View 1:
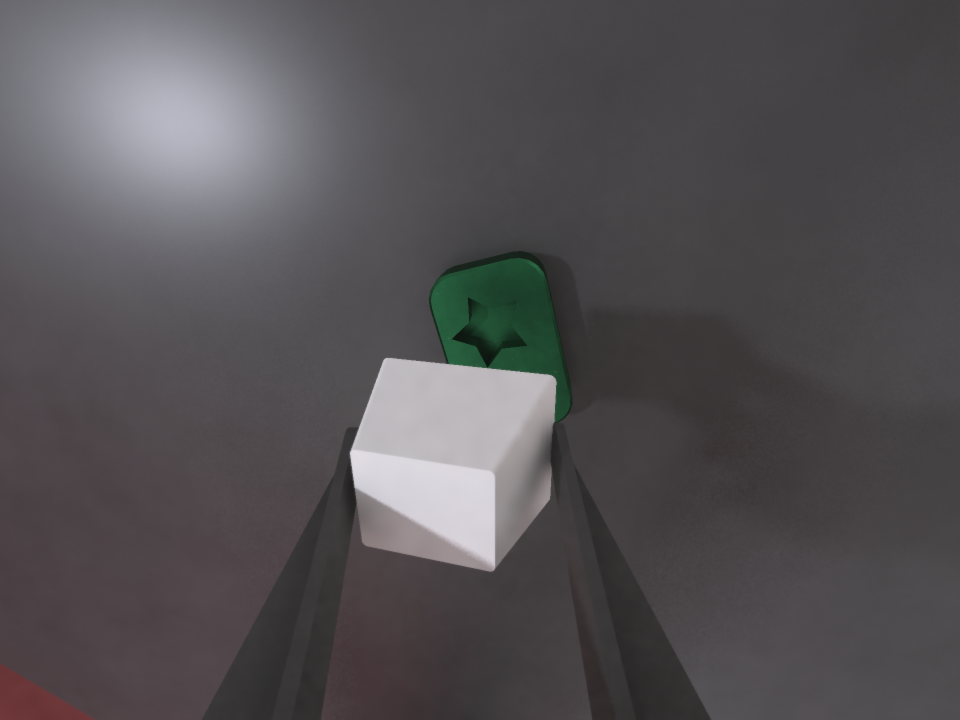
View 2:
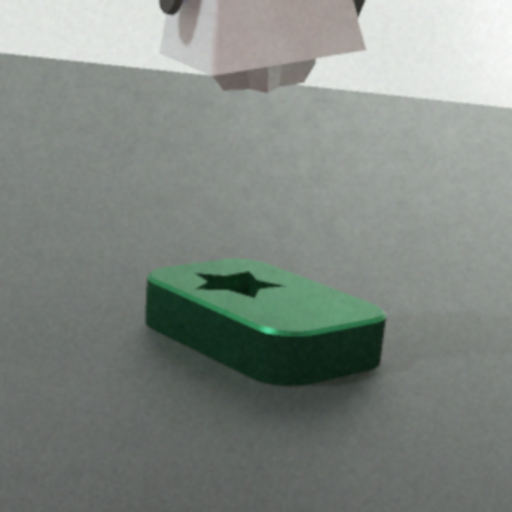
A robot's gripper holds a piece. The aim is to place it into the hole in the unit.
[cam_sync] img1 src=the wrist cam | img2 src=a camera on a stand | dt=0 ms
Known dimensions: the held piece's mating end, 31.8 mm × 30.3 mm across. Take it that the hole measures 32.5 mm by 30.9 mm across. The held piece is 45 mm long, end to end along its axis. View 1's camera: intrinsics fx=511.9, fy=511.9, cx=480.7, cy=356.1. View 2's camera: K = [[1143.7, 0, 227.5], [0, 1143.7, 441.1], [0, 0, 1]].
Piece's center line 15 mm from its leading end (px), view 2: (259, 32)
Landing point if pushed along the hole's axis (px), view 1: (492, 344)
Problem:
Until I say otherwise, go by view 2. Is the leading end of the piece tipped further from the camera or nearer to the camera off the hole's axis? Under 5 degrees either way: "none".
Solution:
Further
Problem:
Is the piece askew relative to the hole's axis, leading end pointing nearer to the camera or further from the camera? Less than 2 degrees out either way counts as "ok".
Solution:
Further
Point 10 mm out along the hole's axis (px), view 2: (237, 253)
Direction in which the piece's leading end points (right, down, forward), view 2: [0.07, 0.87, 0.49]
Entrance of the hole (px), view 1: (489, 330)
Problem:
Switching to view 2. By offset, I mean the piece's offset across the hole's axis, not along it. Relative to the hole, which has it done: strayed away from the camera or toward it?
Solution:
toward
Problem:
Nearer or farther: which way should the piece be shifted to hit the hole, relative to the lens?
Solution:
Farther
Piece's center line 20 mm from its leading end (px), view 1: (456, 451)
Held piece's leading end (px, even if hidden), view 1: (476, 415)
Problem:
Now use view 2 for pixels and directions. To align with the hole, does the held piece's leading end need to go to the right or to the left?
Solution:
Left
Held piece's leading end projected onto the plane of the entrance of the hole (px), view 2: (246, 288)
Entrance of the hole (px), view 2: (235, 283)
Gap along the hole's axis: 63.9 mm
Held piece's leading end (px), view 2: (262, 84)
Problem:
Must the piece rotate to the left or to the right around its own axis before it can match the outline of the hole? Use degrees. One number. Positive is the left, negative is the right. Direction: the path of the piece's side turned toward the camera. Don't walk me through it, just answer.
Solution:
-14.6
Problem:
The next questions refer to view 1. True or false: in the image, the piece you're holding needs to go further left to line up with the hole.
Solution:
True
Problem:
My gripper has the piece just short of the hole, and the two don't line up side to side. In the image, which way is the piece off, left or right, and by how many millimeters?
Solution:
Right, 2.5 mm
